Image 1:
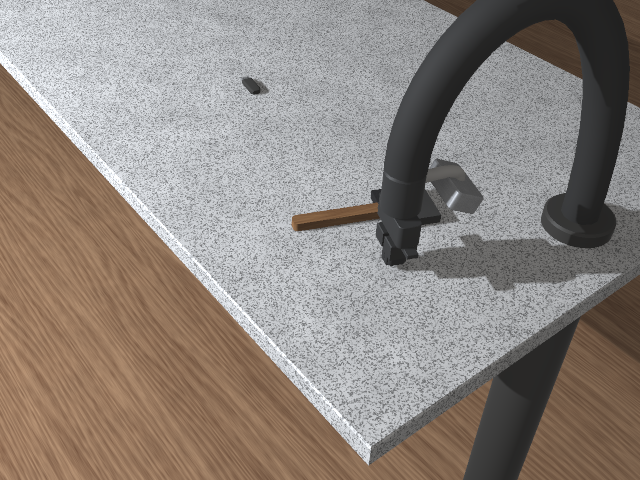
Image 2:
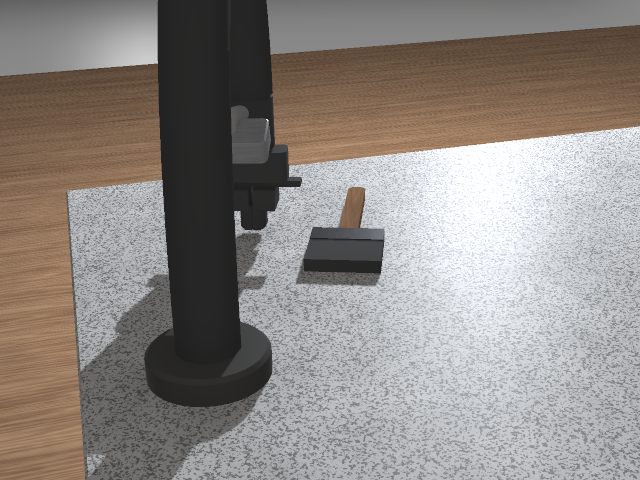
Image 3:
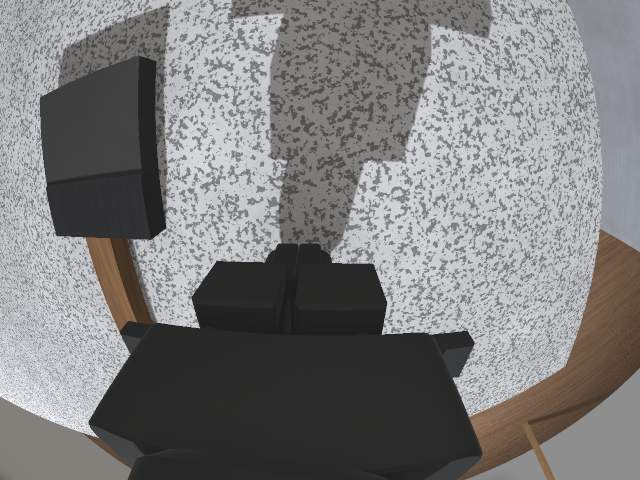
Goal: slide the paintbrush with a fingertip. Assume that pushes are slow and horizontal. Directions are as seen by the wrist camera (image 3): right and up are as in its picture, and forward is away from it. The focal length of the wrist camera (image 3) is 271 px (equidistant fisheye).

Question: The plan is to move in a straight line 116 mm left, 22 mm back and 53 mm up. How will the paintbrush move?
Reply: It slides, and turns counterclockwise by about 35° (seen from above).

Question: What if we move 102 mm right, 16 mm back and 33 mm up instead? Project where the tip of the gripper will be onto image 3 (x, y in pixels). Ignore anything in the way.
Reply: (540, 194)

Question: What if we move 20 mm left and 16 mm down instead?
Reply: (250, 311)

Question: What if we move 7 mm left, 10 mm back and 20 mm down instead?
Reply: (279, 331)

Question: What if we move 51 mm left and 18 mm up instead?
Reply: (179, 228)

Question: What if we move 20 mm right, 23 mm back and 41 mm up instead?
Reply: (357, 150)
